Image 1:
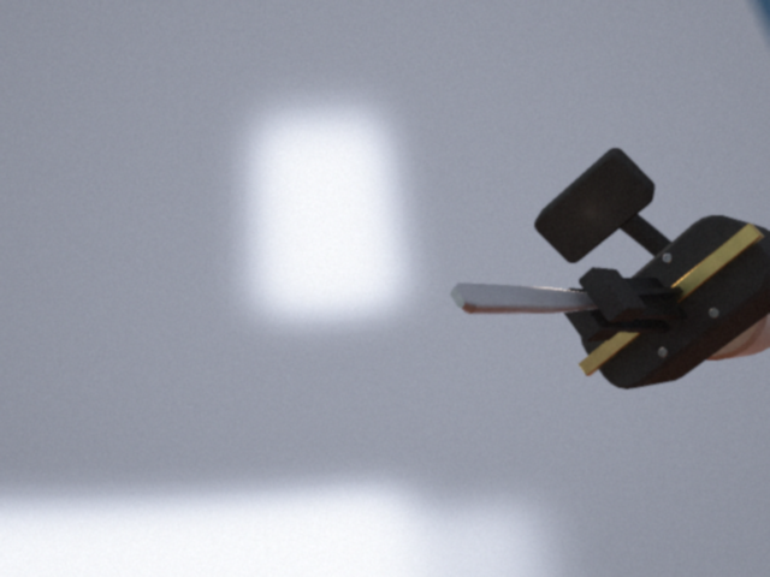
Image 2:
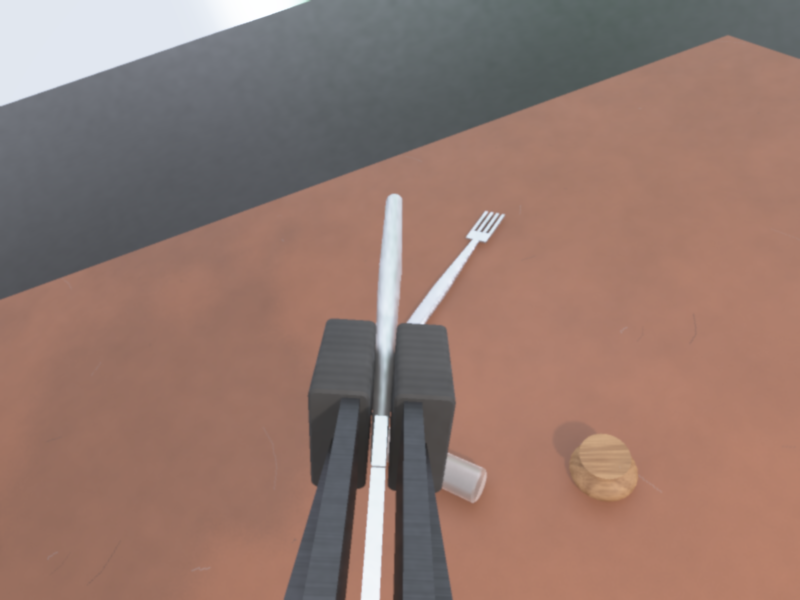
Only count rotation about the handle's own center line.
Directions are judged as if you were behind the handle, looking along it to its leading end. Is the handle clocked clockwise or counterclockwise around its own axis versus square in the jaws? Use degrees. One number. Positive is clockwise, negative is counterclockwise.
0.4

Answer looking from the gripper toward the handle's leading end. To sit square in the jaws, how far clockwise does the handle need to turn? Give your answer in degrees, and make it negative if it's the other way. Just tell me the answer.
-0.4
